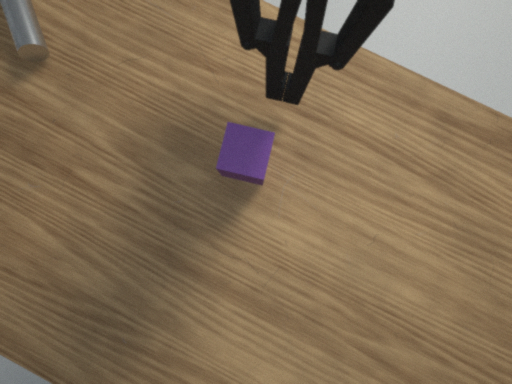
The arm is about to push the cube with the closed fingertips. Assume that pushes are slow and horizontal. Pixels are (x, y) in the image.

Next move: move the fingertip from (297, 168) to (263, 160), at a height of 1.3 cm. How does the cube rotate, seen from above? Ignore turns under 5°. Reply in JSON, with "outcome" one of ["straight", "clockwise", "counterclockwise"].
{"outcome": "straight"}
